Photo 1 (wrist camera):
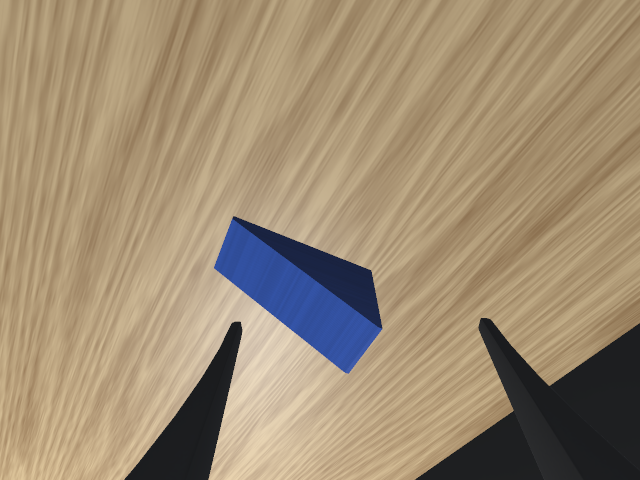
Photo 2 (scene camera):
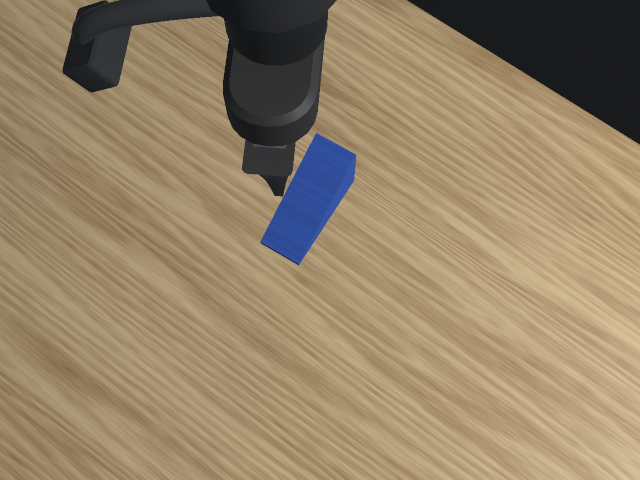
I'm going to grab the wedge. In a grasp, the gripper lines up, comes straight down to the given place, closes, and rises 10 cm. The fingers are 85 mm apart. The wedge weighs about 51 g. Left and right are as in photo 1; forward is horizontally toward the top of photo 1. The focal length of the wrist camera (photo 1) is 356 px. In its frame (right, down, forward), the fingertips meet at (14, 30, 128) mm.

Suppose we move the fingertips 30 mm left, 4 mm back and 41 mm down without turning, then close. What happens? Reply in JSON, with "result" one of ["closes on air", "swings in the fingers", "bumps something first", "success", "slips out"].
{"result": "slips out"}
